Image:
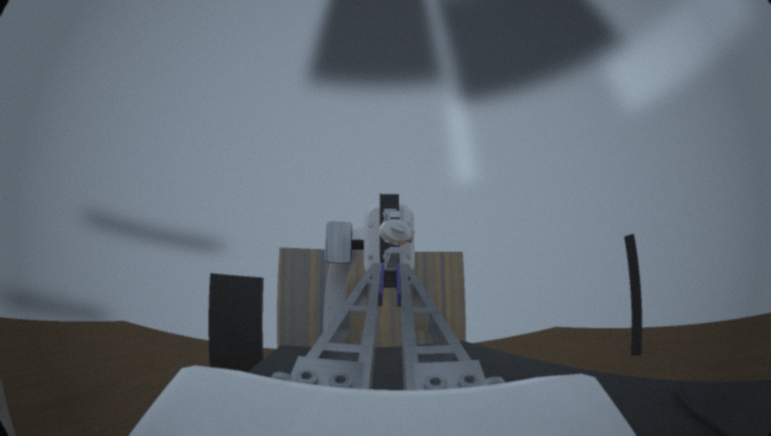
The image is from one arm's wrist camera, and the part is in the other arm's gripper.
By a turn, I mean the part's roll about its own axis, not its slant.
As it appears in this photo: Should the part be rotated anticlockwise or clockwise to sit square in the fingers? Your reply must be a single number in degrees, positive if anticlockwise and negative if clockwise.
19

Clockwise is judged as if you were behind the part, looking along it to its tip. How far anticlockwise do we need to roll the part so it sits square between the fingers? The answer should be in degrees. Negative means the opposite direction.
-19

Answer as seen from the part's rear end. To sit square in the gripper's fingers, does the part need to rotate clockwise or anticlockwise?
clockwise
